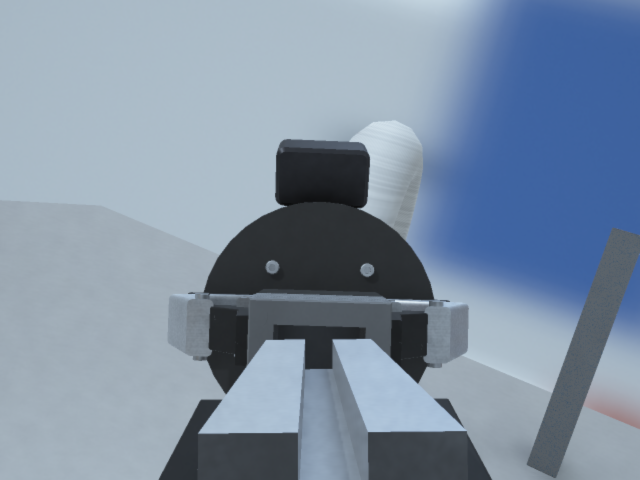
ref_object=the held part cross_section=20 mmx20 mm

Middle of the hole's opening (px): x=318, y=372
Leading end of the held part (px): x=318, y=392
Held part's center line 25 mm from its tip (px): x=321, y=421
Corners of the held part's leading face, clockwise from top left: x=266, y=339, x=371, y=339, x=372, y=445, x=266, y=446
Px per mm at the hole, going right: 4.4

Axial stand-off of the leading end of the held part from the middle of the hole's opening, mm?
Unclear from nearly end-on: about 20 to 36 mm. A side view would help.
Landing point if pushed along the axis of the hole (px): x=318, y=370
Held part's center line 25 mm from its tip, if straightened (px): x=319, y=427

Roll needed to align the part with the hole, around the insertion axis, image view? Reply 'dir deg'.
cw 2

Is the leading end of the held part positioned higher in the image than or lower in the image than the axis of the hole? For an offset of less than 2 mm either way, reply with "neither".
neither

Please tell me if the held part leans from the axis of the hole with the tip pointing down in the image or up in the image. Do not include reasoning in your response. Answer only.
Down

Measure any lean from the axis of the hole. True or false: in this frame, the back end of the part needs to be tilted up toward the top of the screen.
False
